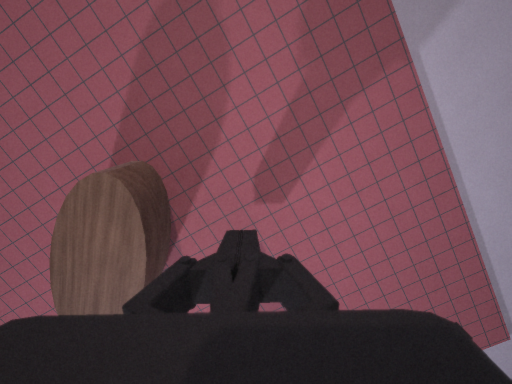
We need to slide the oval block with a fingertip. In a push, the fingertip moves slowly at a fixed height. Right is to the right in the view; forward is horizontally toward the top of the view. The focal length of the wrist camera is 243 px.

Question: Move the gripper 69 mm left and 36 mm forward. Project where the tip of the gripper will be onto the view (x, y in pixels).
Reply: [108, 179]

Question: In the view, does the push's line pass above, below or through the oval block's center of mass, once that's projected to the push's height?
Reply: Above it

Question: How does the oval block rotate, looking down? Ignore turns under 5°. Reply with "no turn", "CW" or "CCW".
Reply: CCW

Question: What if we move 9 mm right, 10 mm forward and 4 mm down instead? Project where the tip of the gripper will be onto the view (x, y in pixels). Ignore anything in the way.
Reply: [258, 222]
